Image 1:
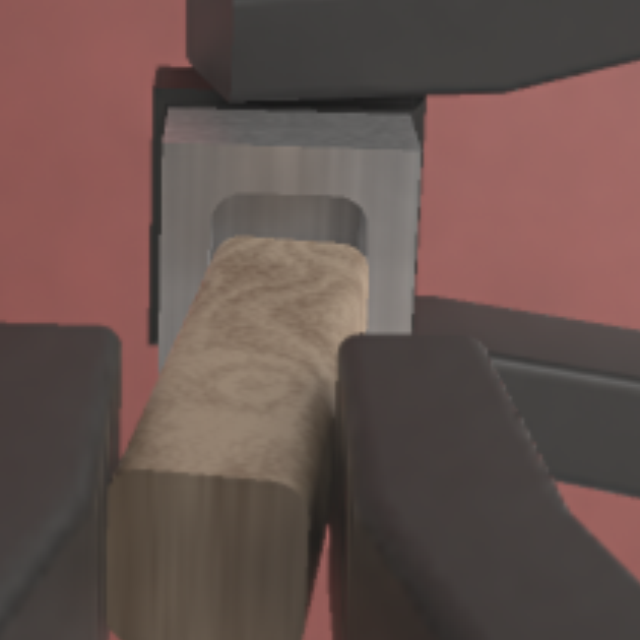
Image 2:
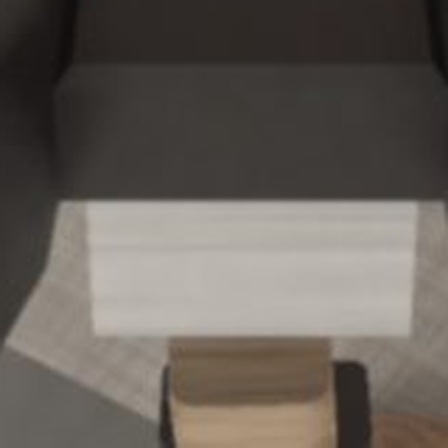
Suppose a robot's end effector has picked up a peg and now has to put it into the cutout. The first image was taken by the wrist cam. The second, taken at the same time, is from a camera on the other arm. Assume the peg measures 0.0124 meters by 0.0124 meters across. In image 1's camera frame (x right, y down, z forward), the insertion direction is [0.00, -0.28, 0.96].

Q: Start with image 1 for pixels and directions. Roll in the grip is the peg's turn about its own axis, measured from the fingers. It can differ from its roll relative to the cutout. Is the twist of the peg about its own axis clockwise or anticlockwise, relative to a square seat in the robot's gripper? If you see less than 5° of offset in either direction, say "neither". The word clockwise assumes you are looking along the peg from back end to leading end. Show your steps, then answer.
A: Across its leading end, its midline runs from [212, 306] to [367, 319]
Square in the fingers, that would run from [212, 306] to [366, 319]
So it's rolled about 0°
Final answer: neither
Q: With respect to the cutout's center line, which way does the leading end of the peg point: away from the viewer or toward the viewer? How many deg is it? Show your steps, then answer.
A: Leading end at [289, 312]
30 mm back along its center line: [232, 483]
If it were straight, that would be at [297, 464]
The difference has a component of 17.8 px away from the viewer
At about 14.12 px/mm, that's 17.8 / 14.12 = 1.3 mm
Its back end leans asin(1.3 / 30) = 2° that way, so its leading end points toward the viewer
Final answer: Toward, 2°
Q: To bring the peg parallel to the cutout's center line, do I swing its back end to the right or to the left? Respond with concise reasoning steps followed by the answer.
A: Leading end at [289, 312]
30 mm back along its center line: [232, 483]
If it were straight, that would be at [297, 464]
The difference has a component of 65.7 px to the left
At about 15.29 px/mm, that's 65.7 / 15.29 = 4.3 mm
Its back end leans asin(4.3 / 30) = 8° that way, so its leading end points to the right
Final answer: Right
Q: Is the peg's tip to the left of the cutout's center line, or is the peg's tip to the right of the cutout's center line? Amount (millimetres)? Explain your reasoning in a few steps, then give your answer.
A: Leading end at [289, 312], cutout at [287, 269]
Gap along the axis ≈ 11.6 mm
Pushed straight in, it lands at [286, 267]
Its miss has a component of 0.4 px to the left
Scale that way ≈ 11.8 px/mm
Offset = 0.4 / 11.8 = 0.0 mm
Final answer: 0.0 mm
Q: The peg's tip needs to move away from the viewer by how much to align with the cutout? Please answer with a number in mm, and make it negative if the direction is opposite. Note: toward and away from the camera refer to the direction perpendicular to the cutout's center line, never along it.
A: 0.2
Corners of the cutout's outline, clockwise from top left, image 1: [211, 192], [369, 196], [361, 345], [207, 341]
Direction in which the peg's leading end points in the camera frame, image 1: [0.14, -0.33, 0.93]
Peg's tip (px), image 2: [249, 333]
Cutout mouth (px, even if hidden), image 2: [252, 221]
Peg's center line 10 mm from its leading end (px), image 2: [256, 408]
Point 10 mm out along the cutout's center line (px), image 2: [252, 318]
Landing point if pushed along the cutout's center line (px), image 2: [249, 220]
